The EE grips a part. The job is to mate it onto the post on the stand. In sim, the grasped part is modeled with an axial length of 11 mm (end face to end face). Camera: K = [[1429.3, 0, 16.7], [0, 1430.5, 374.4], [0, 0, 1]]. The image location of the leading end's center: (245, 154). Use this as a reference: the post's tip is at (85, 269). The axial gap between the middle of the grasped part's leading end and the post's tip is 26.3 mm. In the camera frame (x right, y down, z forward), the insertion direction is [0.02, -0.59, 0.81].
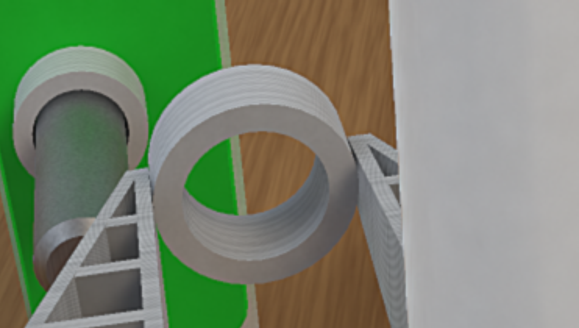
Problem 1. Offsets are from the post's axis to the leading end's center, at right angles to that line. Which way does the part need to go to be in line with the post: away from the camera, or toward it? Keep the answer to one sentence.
It needs to go away from the camera.

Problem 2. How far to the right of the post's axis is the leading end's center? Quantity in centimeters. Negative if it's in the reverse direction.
2.38

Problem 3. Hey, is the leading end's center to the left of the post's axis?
No

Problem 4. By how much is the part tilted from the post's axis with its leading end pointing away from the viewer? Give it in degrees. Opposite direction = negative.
0.0

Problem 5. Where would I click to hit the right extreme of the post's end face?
(124, 264)

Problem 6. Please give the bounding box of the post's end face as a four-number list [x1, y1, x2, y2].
[45, 235, 124, 302]

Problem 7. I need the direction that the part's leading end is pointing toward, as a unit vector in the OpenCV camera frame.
[0.02, -0.59, 0.81]

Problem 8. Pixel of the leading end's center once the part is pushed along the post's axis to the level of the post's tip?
(225, 67)
